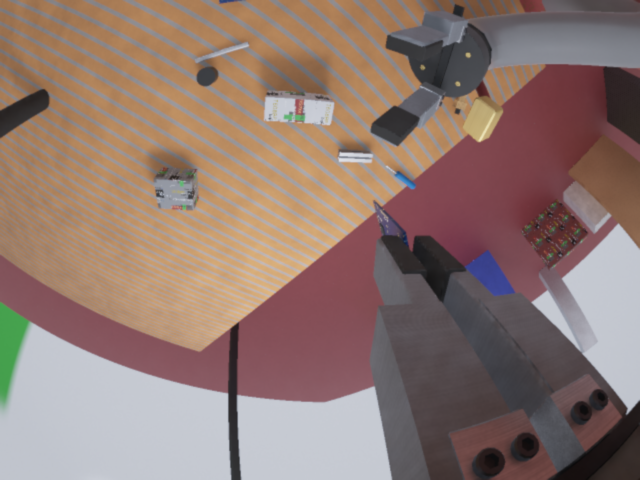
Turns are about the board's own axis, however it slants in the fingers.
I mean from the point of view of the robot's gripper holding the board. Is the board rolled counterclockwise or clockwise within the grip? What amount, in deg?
18° counterclockwise
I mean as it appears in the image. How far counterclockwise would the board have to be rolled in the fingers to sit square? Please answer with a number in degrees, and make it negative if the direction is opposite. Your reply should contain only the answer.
-18
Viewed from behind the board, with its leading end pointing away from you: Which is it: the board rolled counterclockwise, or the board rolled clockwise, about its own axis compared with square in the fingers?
counterclockwise
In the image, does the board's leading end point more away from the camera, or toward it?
away
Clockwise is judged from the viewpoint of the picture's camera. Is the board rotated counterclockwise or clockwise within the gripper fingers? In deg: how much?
18° counterclockwise
